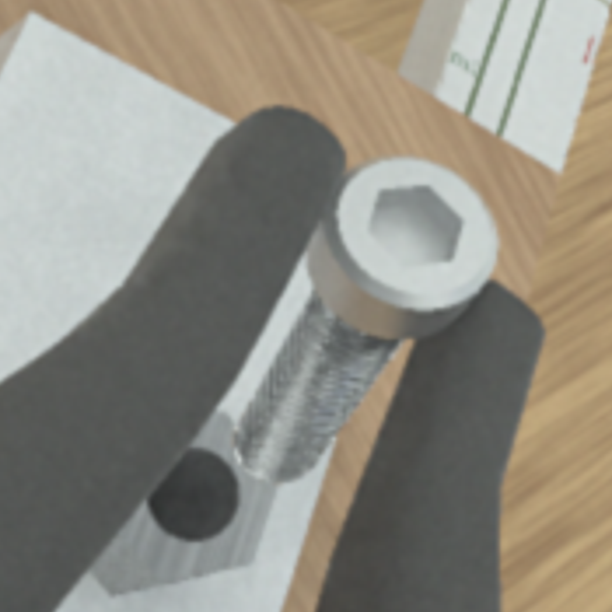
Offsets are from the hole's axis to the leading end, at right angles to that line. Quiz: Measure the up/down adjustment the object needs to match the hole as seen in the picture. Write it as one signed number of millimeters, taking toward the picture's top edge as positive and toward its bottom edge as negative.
-2 mm
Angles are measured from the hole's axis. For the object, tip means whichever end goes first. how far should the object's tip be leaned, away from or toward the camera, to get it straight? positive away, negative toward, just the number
-12°
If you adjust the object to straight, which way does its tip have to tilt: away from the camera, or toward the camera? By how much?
Toward the camera, 12 degrees
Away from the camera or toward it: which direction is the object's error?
Away from the camera.
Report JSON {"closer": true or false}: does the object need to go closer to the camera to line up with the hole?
{"closer": true}
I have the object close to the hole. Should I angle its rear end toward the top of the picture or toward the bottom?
Bottom
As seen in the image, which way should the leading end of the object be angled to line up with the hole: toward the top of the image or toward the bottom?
top
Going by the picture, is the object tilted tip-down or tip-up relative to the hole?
tip-down
